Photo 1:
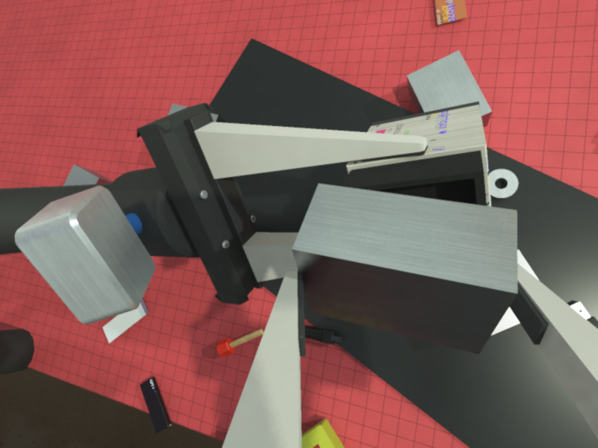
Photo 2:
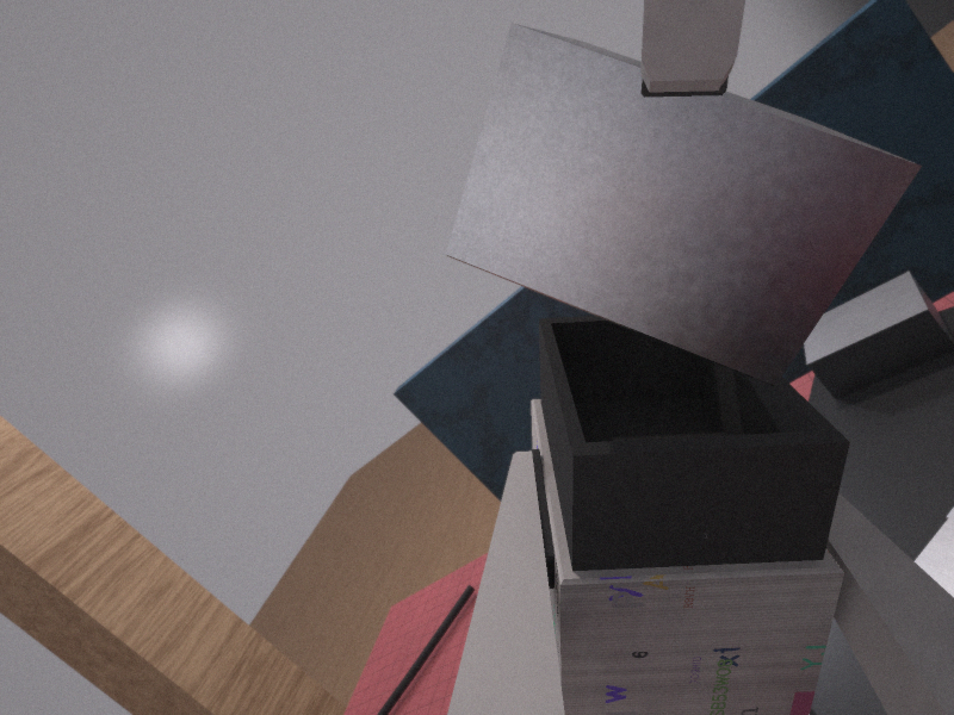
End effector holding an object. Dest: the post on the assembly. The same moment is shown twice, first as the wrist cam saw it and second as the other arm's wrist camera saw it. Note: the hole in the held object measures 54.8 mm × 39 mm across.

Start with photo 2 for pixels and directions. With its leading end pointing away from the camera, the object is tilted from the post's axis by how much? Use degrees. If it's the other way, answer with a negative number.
1
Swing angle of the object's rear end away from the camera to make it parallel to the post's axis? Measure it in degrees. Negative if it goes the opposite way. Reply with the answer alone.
1
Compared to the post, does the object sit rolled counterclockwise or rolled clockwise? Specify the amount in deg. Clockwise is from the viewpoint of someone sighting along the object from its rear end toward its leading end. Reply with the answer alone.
16 degrees clockwise
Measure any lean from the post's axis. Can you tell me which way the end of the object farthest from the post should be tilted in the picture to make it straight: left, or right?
Left
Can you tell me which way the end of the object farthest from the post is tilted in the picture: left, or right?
Right
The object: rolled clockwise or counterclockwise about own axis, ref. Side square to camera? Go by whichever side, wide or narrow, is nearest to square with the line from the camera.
counterclockwise
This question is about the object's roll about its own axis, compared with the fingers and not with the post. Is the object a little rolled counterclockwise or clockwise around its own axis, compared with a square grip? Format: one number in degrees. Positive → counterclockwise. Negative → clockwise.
6
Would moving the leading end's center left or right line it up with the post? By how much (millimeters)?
7.1 mm right
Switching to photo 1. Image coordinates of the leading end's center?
(405, 236)
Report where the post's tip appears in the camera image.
(413, 223)
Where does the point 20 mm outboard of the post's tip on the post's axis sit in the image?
(408, 251)
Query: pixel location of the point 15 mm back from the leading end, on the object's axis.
(398, 271)
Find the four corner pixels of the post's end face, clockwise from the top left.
(339, 189), (483, 171), (491, 259), (359, 264)
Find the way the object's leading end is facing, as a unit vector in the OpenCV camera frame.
[0.31, -0.77, 0.55]
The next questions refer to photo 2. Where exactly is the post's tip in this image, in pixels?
(658, 365)
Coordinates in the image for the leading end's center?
(621, 254)
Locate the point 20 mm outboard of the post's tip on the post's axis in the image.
(665, 258)
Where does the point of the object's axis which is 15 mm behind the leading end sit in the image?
(660, 166)
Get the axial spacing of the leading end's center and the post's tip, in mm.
21.1
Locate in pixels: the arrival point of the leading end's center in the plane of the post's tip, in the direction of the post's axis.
(617, 367)
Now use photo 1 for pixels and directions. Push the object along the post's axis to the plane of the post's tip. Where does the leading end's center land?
(411, 208)
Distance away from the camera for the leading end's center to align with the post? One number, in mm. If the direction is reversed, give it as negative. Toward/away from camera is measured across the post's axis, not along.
7.0
